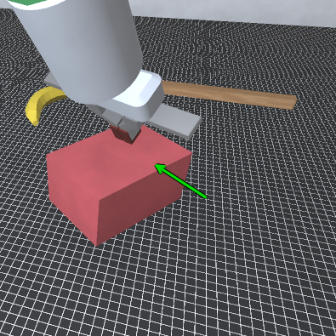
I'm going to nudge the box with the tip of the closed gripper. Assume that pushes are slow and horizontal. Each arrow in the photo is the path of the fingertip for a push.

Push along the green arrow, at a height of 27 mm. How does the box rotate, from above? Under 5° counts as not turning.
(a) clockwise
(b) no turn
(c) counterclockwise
c
